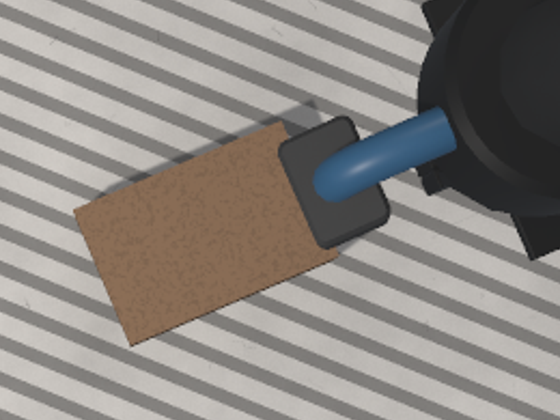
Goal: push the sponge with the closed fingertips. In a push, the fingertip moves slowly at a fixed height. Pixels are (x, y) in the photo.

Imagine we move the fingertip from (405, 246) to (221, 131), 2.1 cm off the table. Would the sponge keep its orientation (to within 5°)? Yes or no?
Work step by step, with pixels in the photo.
In the photo, it goes mostly left.
The center of mass is at (204, 236).
The push's line passes above the center of mass.
Pushing left, above the center of mass, turns it counterclockwise.
Answer: No
